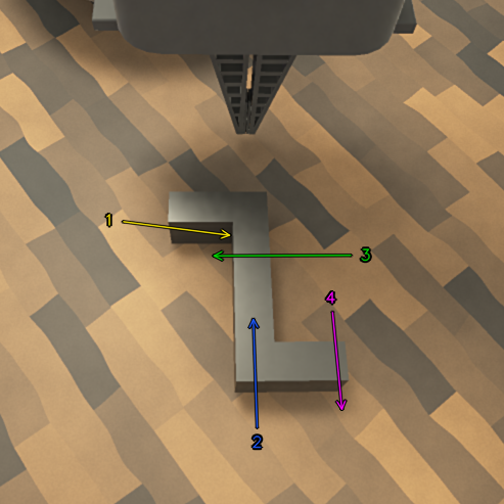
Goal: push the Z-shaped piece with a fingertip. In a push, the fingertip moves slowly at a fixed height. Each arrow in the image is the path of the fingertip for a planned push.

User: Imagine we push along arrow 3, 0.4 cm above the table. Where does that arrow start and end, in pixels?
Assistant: From (351, 255) to (213, 255)

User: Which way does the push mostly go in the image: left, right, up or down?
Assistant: left

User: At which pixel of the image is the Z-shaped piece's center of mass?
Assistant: (251, 288)

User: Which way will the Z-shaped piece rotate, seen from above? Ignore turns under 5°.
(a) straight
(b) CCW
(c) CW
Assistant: b
